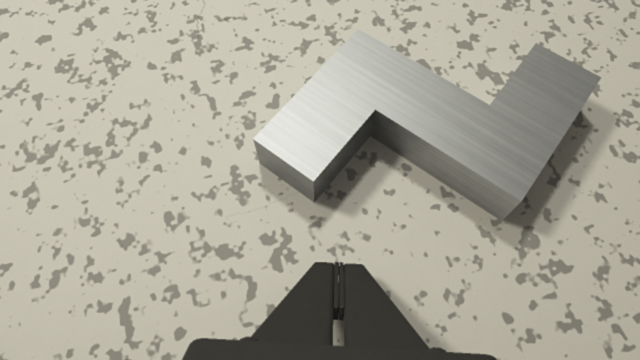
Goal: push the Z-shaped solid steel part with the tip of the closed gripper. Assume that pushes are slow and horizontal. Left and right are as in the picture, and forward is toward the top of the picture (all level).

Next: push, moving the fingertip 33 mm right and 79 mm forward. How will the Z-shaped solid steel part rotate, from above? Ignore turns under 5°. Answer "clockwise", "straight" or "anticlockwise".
clockwise

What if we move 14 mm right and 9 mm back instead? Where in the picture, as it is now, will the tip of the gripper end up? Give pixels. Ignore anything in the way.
(384, 298)
